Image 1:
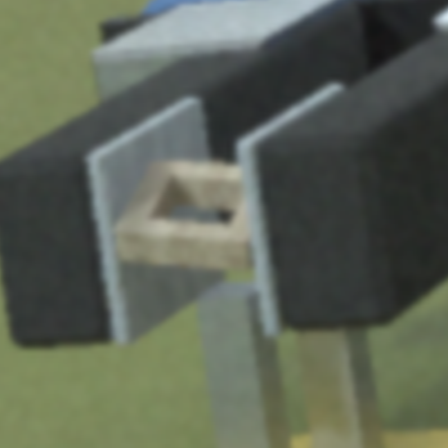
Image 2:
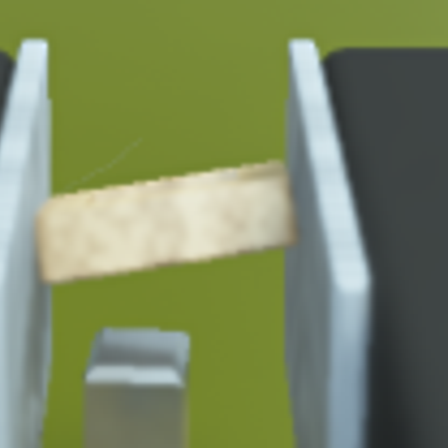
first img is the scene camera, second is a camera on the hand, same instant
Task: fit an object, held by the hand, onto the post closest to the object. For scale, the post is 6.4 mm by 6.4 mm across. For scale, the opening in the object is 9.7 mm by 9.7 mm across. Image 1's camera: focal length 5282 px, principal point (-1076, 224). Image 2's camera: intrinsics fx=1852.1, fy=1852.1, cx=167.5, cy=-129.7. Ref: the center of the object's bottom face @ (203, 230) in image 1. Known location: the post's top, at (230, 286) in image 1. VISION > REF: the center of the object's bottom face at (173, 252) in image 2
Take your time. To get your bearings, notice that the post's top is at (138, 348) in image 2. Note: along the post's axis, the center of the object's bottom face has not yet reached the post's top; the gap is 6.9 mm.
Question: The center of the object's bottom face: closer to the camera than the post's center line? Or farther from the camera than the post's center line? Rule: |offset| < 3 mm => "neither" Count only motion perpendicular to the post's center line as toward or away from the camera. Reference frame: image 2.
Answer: neither
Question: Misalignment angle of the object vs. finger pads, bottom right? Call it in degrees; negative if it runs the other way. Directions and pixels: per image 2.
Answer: 9
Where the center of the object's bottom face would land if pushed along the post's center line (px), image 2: (173, 349)
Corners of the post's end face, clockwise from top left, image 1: (202, 292), (219, 282), (259, 280), (242, 290)
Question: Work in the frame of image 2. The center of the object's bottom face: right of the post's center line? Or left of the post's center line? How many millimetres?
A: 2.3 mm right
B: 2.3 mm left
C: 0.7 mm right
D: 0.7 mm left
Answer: A
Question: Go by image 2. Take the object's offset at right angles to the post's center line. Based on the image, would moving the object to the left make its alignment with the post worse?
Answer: No
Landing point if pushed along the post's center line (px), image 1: (212, 287)
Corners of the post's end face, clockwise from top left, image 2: (104, 328), (179, 331), (172, 369), (95, 365)
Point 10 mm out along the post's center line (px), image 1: (218, 203)
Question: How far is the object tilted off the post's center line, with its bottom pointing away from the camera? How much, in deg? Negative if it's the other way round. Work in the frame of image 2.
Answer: -20
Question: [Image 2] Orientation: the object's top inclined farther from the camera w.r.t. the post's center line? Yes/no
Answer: Yes
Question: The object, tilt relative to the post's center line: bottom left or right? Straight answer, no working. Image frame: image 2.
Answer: Right
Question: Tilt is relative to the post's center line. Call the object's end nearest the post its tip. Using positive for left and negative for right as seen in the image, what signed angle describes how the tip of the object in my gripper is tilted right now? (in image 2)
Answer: -9°
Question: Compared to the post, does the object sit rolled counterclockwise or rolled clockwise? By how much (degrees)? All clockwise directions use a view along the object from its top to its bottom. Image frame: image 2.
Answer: 5° counterclockwise
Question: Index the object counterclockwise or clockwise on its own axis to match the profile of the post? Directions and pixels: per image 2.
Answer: Clockwise
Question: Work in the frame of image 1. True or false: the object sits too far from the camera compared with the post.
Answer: True
